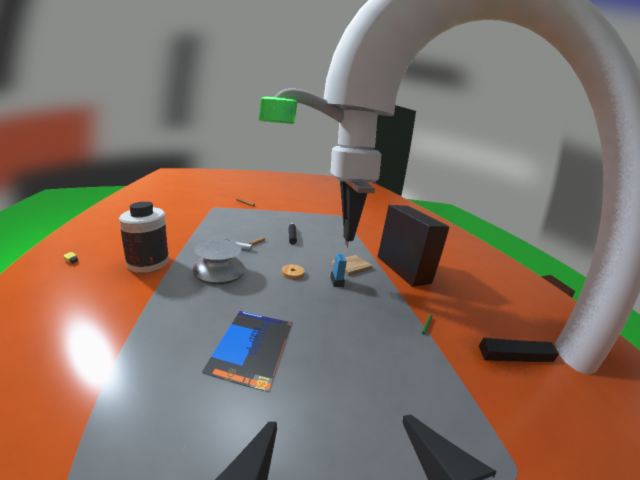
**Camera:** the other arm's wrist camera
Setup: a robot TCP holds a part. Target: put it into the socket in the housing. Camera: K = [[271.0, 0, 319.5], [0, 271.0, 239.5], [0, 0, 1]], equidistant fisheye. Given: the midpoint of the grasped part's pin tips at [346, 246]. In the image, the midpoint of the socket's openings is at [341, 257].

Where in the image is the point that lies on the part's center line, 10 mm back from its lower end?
[347, 238]
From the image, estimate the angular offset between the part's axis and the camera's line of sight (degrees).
69
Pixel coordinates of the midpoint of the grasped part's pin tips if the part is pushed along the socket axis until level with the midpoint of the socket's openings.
[344, 256]
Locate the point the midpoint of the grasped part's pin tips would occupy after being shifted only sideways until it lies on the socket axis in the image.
[343, 246]
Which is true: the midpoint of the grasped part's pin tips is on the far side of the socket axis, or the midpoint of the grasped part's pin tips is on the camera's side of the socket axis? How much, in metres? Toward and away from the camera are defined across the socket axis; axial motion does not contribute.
Can't tell exactly from this view: probably between 0.0030 m to the camera's side and 0.0100 m to the far side. I'd look again from closer, or from another side.
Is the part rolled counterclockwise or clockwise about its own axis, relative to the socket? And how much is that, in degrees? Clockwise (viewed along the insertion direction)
Unclear from this view: somewhere between 35° clockwise and 13° counterclockwise. I'd look again from closer, or from another side.
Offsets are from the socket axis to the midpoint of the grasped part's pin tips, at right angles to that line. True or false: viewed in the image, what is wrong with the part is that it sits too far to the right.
True
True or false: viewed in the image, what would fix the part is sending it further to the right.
False
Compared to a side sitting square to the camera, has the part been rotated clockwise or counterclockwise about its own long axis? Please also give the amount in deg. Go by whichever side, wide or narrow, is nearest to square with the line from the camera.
Hard to tell from this view: somewhere between 8° counterclockwise and 56° counterclockwise. I'd look again from closer, or from another side.
